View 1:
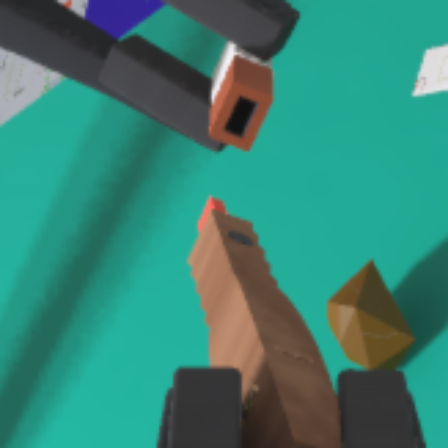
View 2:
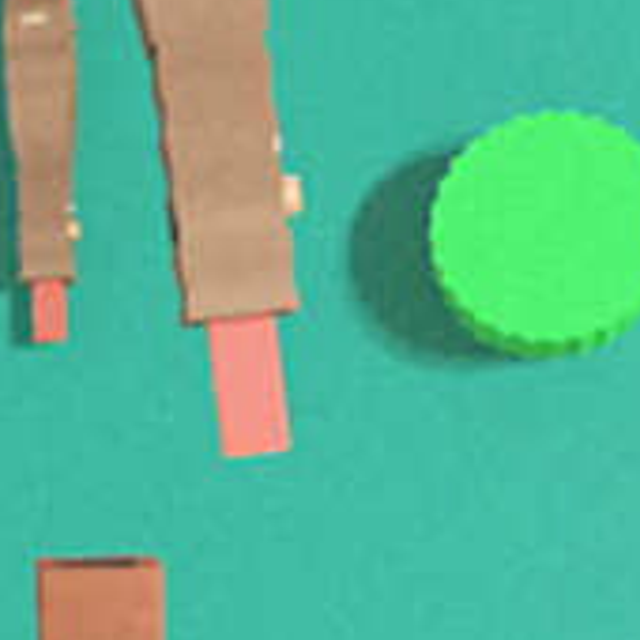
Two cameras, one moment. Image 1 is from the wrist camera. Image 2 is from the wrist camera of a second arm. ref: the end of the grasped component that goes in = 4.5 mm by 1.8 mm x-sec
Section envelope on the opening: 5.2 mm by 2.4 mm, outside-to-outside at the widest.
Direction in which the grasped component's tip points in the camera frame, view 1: [-0.17, -0.40, 0.90]
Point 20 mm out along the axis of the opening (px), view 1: [239, 177]
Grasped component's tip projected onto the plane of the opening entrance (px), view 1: [211, 188]
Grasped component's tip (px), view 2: [254, 452]
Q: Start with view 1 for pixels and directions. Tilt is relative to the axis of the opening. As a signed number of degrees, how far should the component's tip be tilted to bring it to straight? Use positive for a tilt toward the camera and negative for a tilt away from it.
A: +3°
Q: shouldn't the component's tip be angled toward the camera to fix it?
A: yes
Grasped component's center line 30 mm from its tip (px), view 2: [203, 35]
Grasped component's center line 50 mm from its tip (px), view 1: [275, 398]
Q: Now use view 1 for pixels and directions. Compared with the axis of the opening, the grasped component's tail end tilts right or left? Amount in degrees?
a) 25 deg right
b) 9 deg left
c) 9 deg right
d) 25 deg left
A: c
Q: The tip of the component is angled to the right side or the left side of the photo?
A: It is angled to the left side.
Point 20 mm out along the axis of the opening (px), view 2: [93, 283]
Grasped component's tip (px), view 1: [209, 212]
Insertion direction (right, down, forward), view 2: [0.02, 0.99, 0.16]
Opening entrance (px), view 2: [96, 563]
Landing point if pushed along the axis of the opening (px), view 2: [254, 558]
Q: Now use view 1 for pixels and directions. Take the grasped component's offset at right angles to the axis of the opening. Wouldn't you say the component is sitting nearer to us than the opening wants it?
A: No
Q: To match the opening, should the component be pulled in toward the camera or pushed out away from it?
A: Pulled in
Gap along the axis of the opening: 0.0077 m
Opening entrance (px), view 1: [241, 117]
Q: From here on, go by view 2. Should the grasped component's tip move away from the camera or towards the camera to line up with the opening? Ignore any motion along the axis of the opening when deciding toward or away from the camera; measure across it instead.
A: Towards
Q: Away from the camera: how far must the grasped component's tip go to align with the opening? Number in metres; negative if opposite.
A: -0.0017
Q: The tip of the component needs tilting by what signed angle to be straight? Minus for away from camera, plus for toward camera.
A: -7°
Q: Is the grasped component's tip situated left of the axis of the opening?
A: No
